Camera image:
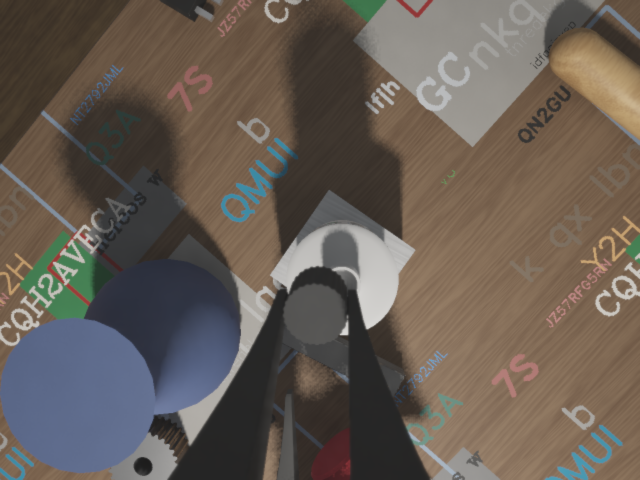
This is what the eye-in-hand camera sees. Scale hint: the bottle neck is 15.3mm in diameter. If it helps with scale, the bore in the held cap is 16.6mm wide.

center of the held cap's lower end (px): x=318, y=293
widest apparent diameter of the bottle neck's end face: 38 px
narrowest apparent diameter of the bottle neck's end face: 38 px
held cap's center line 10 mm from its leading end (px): x=317, y=303
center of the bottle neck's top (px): x=341, y=285
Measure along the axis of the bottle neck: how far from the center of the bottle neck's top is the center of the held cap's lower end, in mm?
Hard to tell when looking along the axis: about 13 to 32 mm. A look from the side would settle it.
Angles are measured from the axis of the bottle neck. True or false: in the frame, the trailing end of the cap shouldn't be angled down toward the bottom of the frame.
True
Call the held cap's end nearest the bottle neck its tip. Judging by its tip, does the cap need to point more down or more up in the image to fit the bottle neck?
down
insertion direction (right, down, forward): [0.05, -0.07, 1.00]
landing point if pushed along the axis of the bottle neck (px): x=321, y=284
